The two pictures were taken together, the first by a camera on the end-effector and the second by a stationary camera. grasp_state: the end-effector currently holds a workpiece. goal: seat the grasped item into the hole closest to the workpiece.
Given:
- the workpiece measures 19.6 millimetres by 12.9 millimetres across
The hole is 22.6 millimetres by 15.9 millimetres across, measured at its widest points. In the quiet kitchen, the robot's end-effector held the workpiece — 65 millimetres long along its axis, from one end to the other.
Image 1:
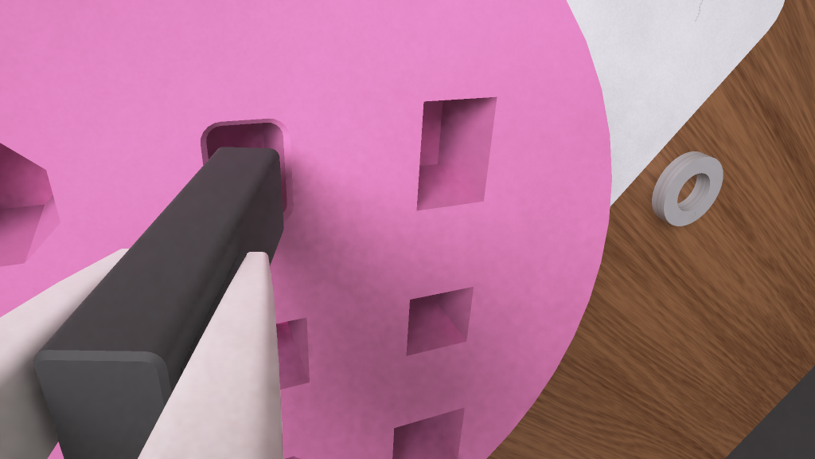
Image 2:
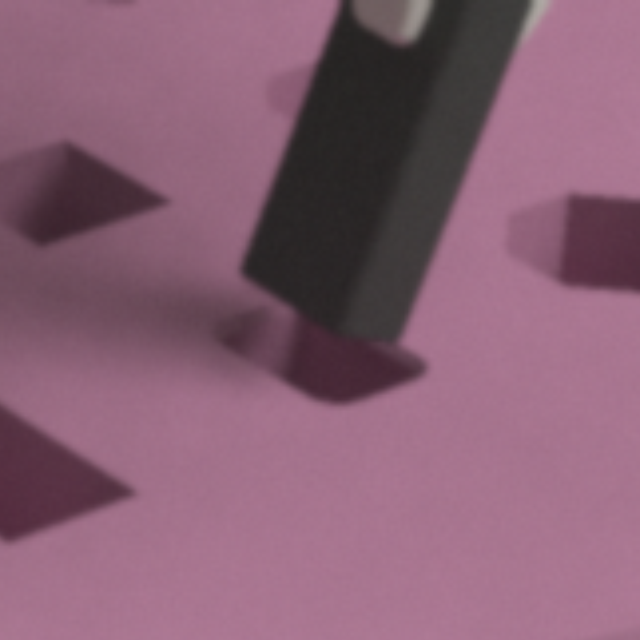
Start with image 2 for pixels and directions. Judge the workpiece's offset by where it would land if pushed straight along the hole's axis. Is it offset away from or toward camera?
Away

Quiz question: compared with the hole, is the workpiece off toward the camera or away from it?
Away from it

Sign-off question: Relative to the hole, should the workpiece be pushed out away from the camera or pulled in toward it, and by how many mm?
In toward the camera, 1.3 mm

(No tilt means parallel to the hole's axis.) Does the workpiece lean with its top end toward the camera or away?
away

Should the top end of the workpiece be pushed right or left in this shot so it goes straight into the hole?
Left.

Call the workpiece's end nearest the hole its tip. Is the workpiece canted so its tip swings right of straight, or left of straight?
Left
